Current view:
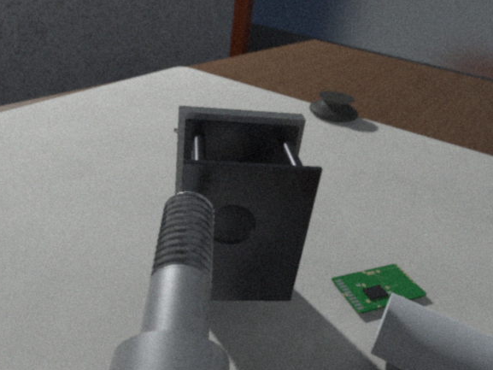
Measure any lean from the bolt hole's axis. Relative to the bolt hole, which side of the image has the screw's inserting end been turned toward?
Right
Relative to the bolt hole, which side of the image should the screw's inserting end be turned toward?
Left
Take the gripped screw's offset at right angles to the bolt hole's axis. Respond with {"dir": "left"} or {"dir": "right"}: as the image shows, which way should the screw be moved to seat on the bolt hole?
{"dir": "right"}
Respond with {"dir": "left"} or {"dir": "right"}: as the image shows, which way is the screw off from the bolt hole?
{"dir": "left"}
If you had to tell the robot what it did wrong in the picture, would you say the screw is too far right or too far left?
I'd say it's too far left.
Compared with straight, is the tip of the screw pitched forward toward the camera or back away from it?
The tip is pitched forward toward the camera.
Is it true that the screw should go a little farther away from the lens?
Yes
